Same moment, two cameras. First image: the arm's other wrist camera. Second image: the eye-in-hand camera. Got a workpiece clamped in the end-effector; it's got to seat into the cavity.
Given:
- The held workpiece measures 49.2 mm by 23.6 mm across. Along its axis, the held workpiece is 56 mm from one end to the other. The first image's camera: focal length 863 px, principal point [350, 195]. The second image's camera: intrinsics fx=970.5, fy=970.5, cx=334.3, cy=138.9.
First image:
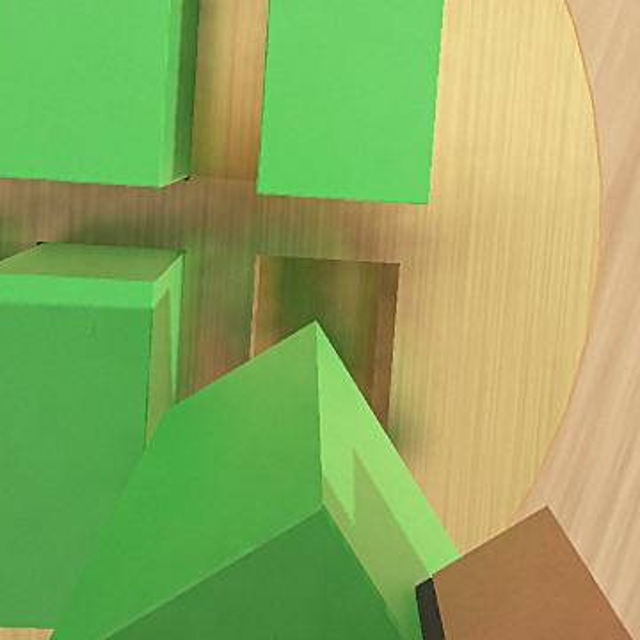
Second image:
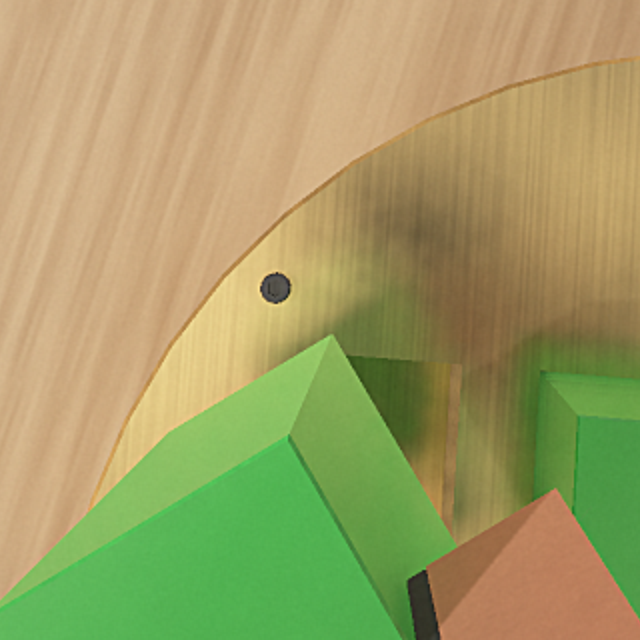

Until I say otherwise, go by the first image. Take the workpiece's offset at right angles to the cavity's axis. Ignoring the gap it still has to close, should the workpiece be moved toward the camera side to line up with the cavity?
Yes
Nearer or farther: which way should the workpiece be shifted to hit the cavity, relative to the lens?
Nearer
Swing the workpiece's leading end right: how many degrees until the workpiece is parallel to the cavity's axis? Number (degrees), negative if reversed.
-1.1
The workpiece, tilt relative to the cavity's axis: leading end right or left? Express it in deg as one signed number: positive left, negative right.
-1.1
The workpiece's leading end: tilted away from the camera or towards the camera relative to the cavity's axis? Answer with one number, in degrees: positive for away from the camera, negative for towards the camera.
-0.6
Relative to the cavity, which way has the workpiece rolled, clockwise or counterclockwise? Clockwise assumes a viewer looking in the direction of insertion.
counterclockwise
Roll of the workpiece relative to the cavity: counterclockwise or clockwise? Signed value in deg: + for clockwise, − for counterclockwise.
-35.0
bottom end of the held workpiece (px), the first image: [334, 516]
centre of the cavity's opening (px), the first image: [318, 403]
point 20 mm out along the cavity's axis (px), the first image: [322, 444]
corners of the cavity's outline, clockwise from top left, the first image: [256, 254], [399, 263], [378, 546], [237, 541]
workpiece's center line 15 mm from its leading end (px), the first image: [338, 573]
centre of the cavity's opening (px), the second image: [371, 522]
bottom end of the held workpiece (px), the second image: [352, 560]
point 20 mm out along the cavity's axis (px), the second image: [367, 571]
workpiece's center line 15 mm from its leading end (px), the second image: [348, 610]
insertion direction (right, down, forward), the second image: [0.07, 0.07, 1.00]
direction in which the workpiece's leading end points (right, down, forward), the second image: [0.05, 0.08, 1.00]
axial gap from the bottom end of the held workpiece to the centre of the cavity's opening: 3.2 cm
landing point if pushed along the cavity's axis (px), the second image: [362, 485]
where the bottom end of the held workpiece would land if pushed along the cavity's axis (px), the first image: [326, 435]
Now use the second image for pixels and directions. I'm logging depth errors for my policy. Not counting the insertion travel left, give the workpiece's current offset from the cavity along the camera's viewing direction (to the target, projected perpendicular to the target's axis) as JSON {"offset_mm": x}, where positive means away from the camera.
{"offset_mm": -5}
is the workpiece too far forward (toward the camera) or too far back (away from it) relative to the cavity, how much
too far forward, 5 mm
